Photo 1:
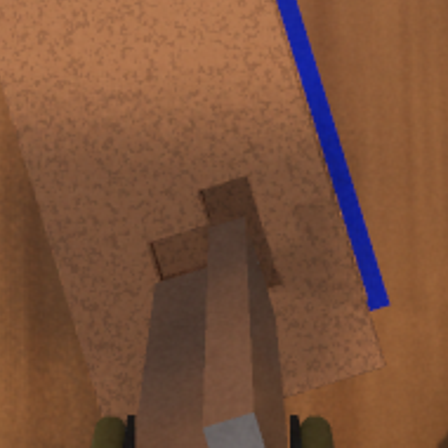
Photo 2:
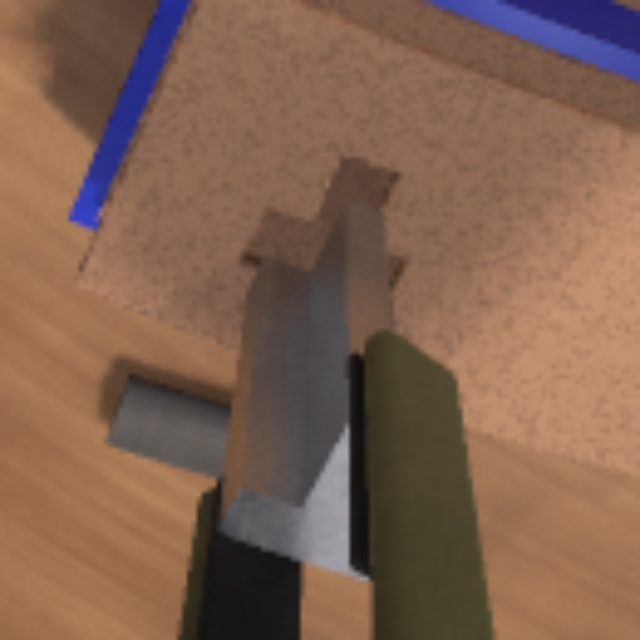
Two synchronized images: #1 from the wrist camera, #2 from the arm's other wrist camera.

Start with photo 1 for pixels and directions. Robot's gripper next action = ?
It's lined up and straight, so guide it straight in.
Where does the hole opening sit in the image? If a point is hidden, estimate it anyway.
(209, 248)
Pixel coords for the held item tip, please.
(209, 282)
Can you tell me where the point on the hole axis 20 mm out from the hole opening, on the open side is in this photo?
(208, 318)
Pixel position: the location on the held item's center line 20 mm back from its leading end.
(207, 363)
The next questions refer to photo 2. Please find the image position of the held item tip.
(337, 262)
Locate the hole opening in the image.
(341, 227)
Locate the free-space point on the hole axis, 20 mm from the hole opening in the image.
(341, 309)
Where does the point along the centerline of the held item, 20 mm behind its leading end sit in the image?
(337, 352)
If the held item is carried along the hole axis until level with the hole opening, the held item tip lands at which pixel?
(337, 226)
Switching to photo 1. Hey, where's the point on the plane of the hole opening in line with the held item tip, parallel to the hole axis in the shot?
(210, 251)
